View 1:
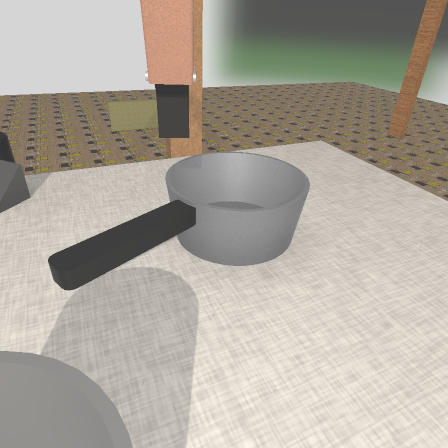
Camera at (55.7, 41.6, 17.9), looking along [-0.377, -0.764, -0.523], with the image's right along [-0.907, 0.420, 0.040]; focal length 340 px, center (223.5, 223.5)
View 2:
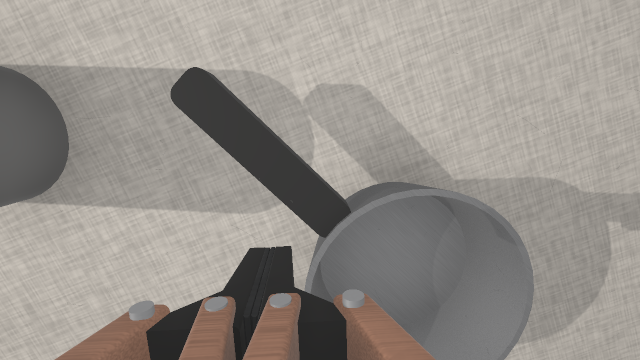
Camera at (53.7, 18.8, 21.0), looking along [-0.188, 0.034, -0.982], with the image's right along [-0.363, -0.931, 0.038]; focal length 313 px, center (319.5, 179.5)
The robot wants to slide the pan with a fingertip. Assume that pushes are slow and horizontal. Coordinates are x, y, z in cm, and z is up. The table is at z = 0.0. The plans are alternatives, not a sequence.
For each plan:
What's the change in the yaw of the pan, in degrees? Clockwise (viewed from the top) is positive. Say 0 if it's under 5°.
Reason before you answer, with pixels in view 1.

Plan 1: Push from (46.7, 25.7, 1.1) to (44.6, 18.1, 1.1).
Center of mass: (230, 213)
Path: (235, 291) to (218, 231)
Looking along the push, its line passes 1.3 cm left of the center of mass.
Pushing on the left turns it clockwise.
Answer: 7

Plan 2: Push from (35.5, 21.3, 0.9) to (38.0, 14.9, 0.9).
Center of mass: (230, 213)
Path: (320, 232) to (263, 206)
Looking along the push, its line passes 5.4 cm right of the center of mass.
Pushing on the right turns it counterclockwise.
Answer: -37

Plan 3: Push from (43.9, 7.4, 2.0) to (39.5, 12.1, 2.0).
Center of mass: (230, 213)
Path: (186, 176) to (239, 187)
Looking along the push, its line passes 5.9 cm left of the center of mass.
Pushing on the left turns it clockwise.
Answer: 35
